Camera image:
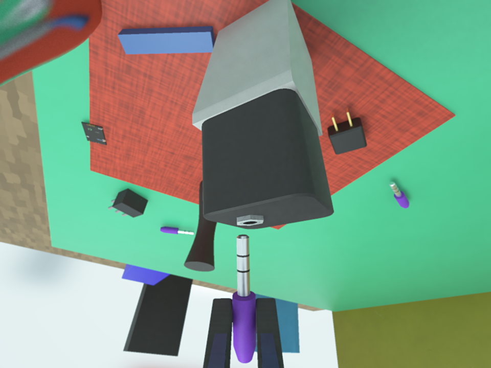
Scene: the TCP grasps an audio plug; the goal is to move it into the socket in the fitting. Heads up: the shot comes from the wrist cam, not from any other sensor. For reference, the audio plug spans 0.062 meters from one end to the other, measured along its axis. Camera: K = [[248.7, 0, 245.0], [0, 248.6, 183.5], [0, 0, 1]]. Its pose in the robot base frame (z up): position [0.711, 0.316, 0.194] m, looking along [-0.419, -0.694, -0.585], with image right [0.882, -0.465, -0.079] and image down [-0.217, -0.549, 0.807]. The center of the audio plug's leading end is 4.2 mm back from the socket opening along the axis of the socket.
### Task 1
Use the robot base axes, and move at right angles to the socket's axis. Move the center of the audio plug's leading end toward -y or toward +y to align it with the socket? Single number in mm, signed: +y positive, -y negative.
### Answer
+6
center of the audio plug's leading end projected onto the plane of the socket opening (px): [242, 226]

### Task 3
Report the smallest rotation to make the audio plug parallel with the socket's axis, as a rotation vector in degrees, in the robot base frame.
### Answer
[-18, 12, 4]

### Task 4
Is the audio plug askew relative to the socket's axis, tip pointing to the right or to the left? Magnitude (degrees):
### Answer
3 degrees right

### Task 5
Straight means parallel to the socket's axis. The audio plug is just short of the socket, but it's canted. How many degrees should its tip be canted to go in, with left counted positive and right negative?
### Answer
+3°
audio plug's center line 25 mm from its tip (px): [243, 285]
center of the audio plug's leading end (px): [242, 235]

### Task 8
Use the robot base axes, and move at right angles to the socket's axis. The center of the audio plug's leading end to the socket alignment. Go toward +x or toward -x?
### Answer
+x
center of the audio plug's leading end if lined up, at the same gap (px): [250, 231]
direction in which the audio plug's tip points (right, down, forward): [-0.02, -1.00, -0.03]

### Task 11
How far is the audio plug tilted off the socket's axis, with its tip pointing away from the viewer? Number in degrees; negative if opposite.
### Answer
-22

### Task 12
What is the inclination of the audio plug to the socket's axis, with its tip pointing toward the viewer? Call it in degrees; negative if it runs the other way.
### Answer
+22

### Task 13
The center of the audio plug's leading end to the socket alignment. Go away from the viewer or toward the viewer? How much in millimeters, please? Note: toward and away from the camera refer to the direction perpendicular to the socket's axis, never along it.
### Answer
Can't tell exactly from this view: probably between 11 mm toward and 0 mm. I'd look again from closer, or from another side.

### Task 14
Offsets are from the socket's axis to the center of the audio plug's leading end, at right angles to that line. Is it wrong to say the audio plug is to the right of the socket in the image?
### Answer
Yes

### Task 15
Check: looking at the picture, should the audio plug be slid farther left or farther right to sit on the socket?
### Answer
Farther right
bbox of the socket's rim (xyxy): [243, 221, 257, 224]
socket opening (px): [250, 222]
